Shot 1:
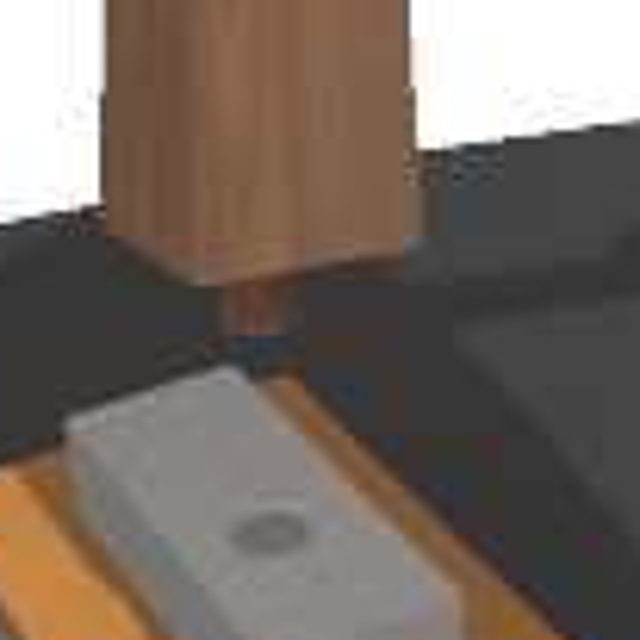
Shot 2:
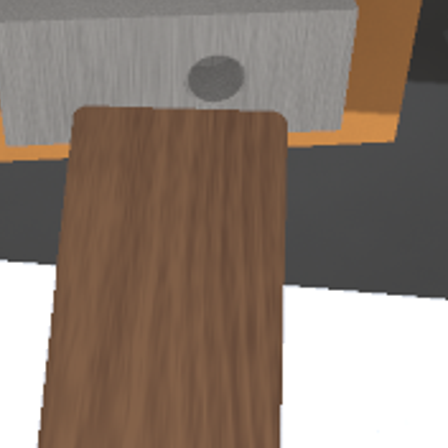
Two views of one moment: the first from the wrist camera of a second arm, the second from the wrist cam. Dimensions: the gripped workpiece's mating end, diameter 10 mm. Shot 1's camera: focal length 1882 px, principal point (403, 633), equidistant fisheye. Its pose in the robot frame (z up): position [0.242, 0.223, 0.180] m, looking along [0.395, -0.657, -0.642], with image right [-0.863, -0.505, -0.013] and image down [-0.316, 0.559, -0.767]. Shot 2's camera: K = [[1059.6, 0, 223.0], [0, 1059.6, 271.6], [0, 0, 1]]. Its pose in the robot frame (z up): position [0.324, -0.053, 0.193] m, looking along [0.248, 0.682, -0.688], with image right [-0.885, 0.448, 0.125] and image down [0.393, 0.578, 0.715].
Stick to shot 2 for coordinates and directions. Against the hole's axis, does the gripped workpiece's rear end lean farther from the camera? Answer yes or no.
no
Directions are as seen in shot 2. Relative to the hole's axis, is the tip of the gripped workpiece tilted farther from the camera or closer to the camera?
farther
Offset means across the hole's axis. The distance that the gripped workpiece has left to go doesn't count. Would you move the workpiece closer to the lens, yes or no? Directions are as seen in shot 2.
No
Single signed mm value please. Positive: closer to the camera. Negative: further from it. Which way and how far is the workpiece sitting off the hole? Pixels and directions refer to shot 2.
6.1
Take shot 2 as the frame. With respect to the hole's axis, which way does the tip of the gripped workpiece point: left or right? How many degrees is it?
right, 7 degrees
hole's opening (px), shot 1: (269, 529)
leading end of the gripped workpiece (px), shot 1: (259, 321)
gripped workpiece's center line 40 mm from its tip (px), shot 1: (253, 16)
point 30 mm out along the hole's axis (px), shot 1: (255, 334)
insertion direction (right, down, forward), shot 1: [0.01, 0.77, 0.64]
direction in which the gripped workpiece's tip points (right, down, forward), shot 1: [-0.01, 0.86, 0.50]
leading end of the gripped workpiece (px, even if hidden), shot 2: (182, 153)
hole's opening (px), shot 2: (216, 81)
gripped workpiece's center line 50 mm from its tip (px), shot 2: (169, 367)
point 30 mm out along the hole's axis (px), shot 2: (237, 187)
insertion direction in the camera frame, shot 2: [-0.12, -0.71, 0.69]
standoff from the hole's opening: 26.0 mm
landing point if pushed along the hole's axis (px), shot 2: (168, 62)
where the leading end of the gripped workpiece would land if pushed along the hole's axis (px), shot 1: (270, 485)
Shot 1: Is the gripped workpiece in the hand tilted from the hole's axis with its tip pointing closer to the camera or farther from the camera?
closer
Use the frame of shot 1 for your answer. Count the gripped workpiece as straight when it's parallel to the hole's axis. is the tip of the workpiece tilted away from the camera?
no
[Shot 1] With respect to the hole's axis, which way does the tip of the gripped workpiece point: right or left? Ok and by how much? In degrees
left, 2 degrees
